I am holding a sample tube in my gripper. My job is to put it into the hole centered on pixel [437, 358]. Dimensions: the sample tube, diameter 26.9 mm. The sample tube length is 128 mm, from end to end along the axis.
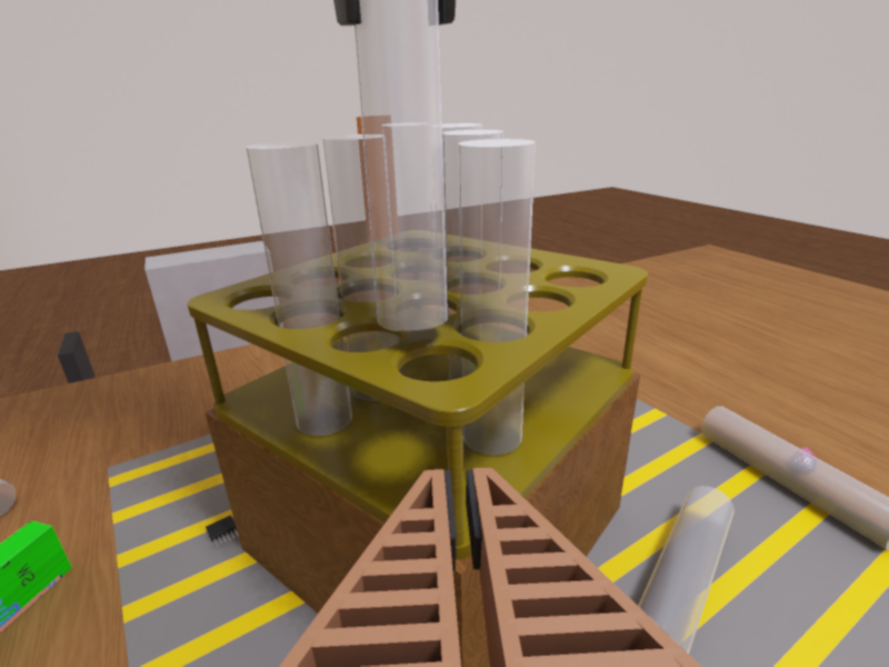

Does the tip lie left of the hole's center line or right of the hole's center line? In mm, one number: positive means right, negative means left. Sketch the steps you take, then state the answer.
Tip at (412, 321), hole at (437, 358)
Gap along the axis ≈ 7.4 mm
Pushed straight in, it lands at (413, 338)
Its miss has a component of 22.6 px left
Scale that way ≈ 2.65 px/mm
Offset = 22.6 / 2.65 = 8.5 mm
So: -8.5
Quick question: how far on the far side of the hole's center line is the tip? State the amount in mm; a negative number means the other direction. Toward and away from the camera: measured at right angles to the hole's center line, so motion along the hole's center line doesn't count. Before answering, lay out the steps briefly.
Tip at (412, 321), hole at (437, 358)
Gap along the axis ≈ 7.4 mm
Pushed straight in, it lands at (413, 338)
Its miss has a component of 20.6 px farther from the camera
Scale that way ≈ 1.18 px/mm
Offset = 20.6 / 1.18 = 17.5 mm
So: 17.5
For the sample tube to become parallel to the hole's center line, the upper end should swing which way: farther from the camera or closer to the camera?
Closer
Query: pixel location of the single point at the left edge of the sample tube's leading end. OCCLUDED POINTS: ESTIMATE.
(381, 322)
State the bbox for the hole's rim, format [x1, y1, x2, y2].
[396, 340, 478, 378]
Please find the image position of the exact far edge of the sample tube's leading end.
(412, 312)
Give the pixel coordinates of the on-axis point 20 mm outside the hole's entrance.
(435, 307)
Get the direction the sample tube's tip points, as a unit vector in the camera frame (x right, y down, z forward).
[0.03, 0.94, 0.35]
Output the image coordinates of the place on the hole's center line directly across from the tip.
(436, 339)
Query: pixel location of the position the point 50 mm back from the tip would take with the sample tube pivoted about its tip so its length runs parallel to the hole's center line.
(404, 188)
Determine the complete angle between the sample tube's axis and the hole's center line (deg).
6°
